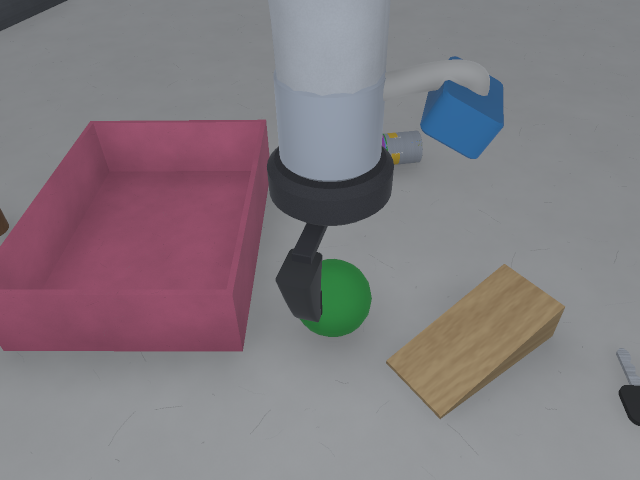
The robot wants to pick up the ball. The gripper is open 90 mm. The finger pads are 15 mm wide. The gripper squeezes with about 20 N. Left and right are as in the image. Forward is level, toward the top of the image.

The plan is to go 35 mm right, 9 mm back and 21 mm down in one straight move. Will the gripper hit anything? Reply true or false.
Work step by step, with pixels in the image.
Path of the gripper's tip: [330, 262] to [381, 292]
Height above the table: 59 mm to 38 mm
Nothing is in the way.
Answer: false
